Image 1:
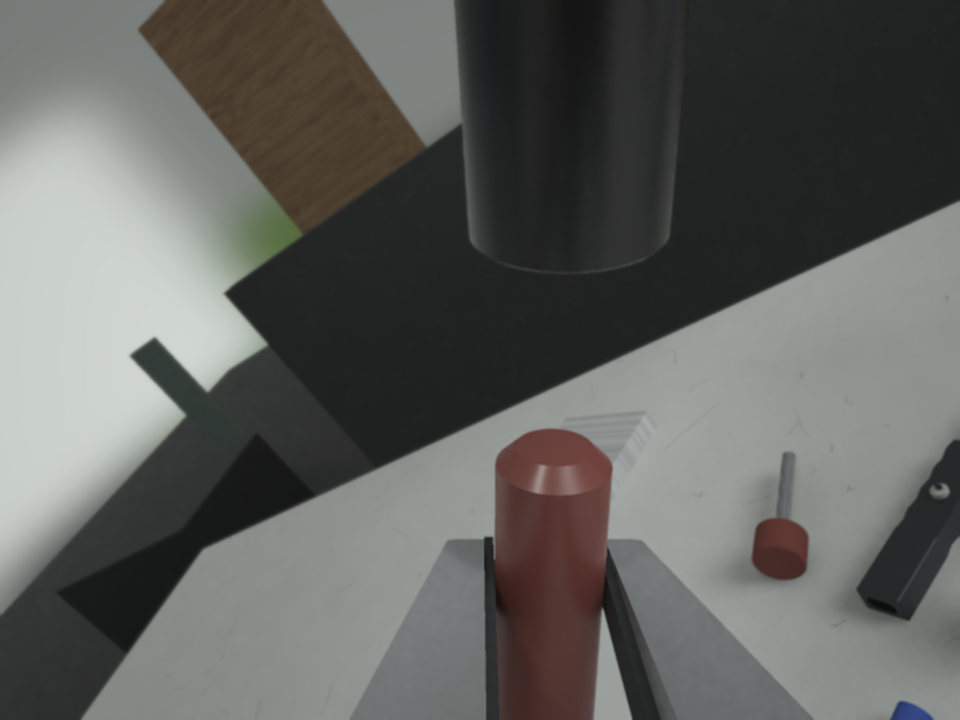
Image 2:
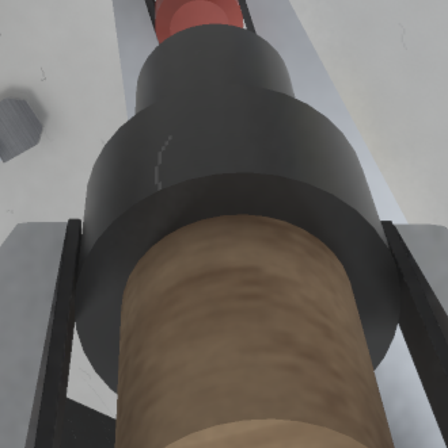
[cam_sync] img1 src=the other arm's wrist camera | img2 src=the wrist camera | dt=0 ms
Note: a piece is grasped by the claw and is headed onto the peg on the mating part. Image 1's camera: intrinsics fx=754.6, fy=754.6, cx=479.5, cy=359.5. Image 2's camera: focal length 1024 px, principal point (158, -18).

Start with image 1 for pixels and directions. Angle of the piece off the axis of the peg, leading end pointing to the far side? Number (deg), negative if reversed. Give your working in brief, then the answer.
If it were straight, the piece would be seen about 78° from end-on
It's seen about 67° from end-on
Its back end leans 78 - 67 = 11° to the near side, so its leading end points to the far side
Answer: 11
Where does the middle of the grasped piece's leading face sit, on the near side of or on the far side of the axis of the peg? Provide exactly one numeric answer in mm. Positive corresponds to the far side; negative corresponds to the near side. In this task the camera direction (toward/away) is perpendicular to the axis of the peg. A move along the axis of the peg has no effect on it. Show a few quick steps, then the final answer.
Image 1: leading end at (567, 231), peg at (554, 446)
Image 2: leading end at (213, 92), peg at (199, 29)
Let g be the gap along the axis, d the offset away from image 1's camera, and s the offset to the right in image 1
s ≈ 0.4 mm
In image 1 it looks 19.0 mm out along the axis: 0.88 g + 0.48 d = 19.0
In image 2 it looks 7.4 mm out along the axis: 0.25 g - 0.97 d - 0.05 s = 7.4
Solving: g = 22.6 mm, d = -1.8 mm
Answer: -1.8
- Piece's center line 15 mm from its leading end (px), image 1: (569, 52)
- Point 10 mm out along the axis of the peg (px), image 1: (558, 356)
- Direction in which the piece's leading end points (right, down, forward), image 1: [0.05, 0.84, 0.53]
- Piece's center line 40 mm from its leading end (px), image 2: (240, 339)
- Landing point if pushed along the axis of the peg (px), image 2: (205, 40)
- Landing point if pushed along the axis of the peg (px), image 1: (558, 455)
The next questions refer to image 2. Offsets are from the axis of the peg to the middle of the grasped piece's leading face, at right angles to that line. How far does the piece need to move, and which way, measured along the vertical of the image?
1.7 mm toward the top
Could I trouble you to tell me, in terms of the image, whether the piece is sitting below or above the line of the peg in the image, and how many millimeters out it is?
Below, 1.7 mm
